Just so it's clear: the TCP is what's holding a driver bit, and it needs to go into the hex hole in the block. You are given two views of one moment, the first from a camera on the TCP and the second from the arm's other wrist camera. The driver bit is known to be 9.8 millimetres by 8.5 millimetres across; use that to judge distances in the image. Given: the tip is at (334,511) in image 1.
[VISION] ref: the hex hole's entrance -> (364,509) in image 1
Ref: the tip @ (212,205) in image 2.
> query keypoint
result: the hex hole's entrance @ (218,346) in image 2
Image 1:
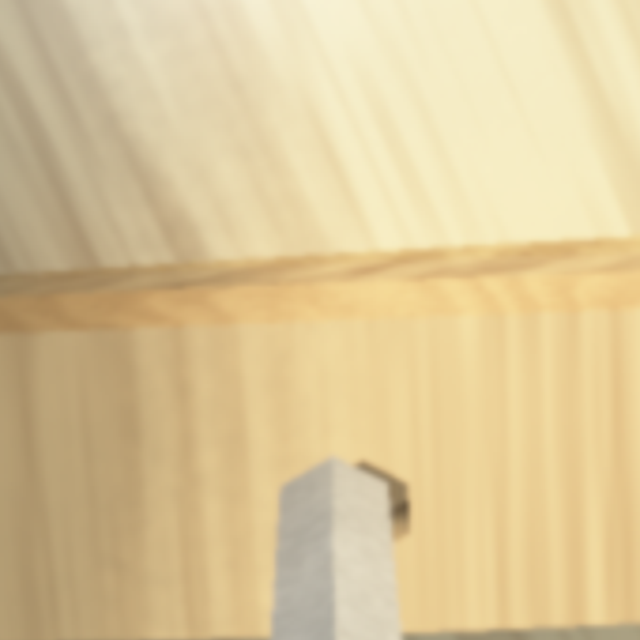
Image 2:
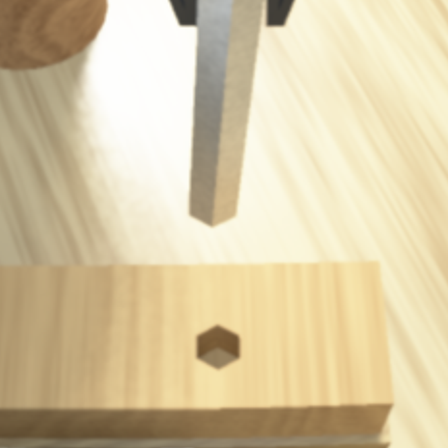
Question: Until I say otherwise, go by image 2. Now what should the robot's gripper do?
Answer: Swing the driver bit's back end 3 degrees to the left, pivoting on its tip. Move the driver bit 1 mm to the right and 11 mm nearer to the camera. Then guide it straight in.
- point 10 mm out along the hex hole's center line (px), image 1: (361,542)
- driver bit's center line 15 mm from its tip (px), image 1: (335,581)
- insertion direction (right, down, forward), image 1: [-0.04, -0.24, 0.97]
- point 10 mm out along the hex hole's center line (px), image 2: (218,325)
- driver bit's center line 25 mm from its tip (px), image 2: (219,124)
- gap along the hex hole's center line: 35 mm
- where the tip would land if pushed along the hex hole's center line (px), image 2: (212,296)
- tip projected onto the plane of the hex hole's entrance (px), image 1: (350,398)
